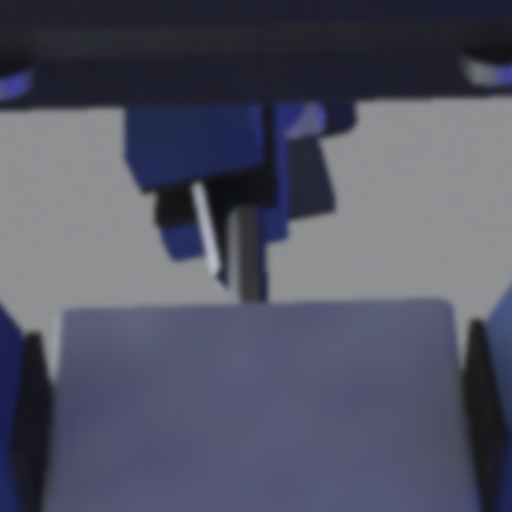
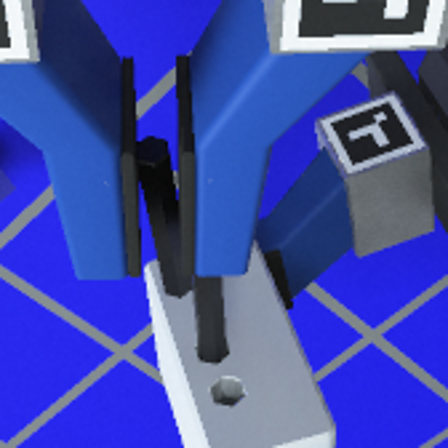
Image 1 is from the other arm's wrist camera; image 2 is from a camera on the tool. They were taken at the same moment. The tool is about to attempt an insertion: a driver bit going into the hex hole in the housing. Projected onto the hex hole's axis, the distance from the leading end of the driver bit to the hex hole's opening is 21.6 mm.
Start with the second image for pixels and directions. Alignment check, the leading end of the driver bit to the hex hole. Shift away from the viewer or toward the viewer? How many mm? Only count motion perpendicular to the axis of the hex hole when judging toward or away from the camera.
5 mm toward
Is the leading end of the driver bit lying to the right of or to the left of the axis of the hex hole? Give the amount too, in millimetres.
6 mm left
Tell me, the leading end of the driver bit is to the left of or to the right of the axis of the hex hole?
Left
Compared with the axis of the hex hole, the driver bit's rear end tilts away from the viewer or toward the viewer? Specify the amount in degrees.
8.7° toward
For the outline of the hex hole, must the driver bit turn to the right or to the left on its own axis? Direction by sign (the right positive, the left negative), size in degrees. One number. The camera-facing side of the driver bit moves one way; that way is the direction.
6.3
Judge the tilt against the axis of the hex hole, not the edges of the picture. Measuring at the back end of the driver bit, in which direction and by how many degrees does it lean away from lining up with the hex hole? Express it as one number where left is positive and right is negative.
+2.0°
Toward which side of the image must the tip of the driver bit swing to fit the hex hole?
Left
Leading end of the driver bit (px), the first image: (231, 277)
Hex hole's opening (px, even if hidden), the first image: (180, 384)
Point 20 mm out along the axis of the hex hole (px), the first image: (181, 260)
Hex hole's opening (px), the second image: (227, 391)
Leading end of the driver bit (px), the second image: (178, 285)
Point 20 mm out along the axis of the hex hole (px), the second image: (222, 315)
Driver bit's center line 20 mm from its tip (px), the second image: (163, 209)
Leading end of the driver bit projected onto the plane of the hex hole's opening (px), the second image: (187, 368)
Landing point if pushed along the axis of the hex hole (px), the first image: (233, 409)
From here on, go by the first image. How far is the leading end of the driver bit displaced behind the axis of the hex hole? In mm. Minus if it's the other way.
4
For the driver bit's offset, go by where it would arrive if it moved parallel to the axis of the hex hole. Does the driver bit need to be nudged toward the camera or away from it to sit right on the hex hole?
Toward it
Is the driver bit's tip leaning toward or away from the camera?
It's leaning toward the camera.
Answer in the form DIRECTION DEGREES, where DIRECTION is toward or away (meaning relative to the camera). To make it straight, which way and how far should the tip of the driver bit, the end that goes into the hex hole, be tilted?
away 4.1
